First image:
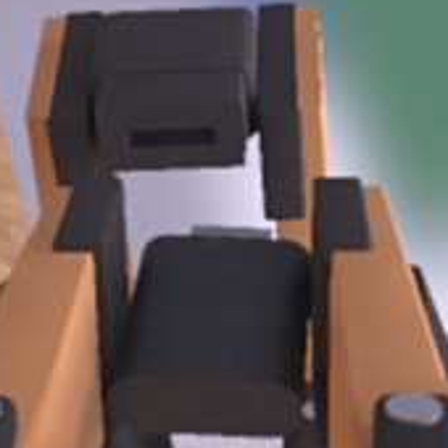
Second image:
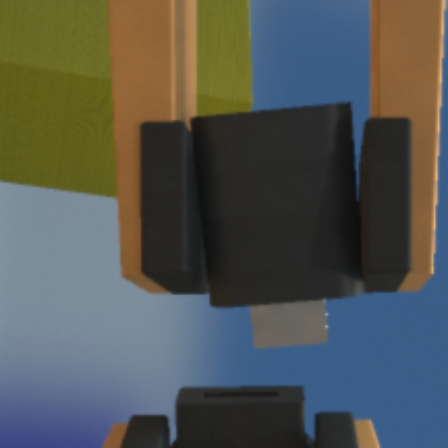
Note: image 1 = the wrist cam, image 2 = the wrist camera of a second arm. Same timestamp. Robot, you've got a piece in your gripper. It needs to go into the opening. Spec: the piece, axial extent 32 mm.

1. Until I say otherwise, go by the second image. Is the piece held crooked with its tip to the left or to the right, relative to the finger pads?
Right
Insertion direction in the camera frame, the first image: [0.00, -0.60, 0.80]
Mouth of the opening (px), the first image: (171, 138)
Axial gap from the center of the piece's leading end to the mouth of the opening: 9 mm
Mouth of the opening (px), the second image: (240, 394)
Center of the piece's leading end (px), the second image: (291, 344)
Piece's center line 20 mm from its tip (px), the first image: (216, 334)
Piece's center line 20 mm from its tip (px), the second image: (278, 202)
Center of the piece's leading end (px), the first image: (232, 231)
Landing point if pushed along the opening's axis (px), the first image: (234, 188)
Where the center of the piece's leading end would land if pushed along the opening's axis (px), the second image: (292, 408)
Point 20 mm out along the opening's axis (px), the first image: (162, 230)

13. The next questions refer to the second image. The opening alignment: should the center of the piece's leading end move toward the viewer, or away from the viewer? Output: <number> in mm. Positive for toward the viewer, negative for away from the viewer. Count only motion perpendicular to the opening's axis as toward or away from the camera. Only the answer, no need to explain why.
-9
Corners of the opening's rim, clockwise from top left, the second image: (203, 392), (279, 391), (279, 396), (201, 397)
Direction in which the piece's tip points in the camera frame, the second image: [0.09, 0.96, 0.28]

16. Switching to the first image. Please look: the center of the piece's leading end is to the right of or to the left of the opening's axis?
Right

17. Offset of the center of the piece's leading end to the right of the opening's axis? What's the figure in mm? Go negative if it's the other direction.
9
